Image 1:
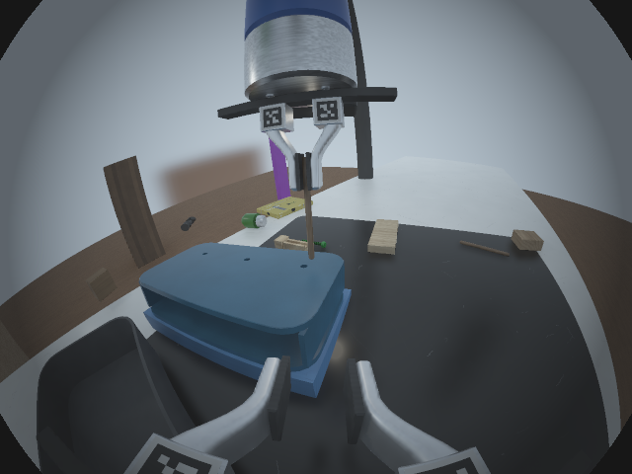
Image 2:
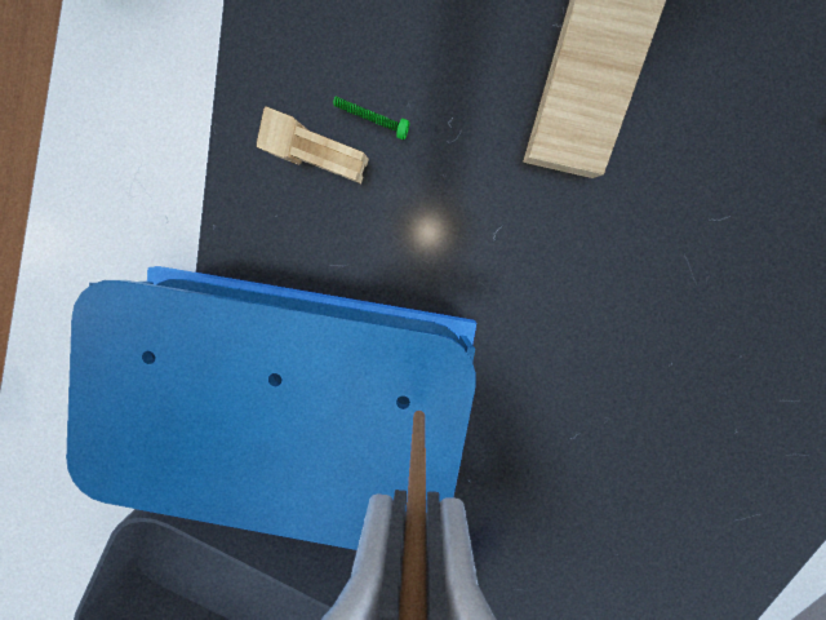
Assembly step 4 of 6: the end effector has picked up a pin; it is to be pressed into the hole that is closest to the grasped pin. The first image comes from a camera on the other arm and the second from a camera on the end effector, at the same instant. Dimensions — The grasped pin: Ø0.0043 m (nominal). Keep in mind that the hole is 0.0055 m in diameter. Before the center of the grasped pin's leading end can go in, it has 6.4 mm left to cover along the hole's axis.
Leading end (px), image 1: x=311, y=259
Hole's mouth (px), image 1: x=303, y=266
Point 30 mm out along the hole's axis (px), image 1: x=300, y=226
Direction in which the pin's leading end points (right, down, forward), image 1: [0.06, 0.95, 0.32]
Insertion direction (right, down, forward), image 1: [0.06, 0.95, 0.32]
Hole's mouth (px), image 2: x=403, y=402
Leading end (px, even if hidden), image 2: x=419, y=413
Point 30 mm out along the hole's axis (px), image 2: x=396, y=444
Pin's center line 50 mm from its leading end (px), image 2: x=415, y=523
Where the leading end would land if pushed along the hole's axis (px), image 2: x=419, y=406
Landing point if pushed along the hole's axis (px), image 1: x=312, y=267
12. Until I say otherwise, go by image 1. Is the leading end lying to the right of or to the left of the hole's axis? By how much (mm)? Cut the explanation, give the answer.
Right, 5.9 mm
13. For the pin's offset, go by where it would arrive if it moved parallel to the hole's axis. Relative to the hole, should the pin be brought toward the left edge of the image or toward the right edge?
It should be brought toward the left edge.
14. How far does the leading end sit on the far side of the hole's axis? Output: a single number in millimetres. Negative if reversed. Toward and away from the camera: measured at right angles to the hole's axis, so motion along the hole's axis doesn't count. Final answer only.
-3.0
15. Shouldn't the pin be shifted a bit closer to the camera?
No
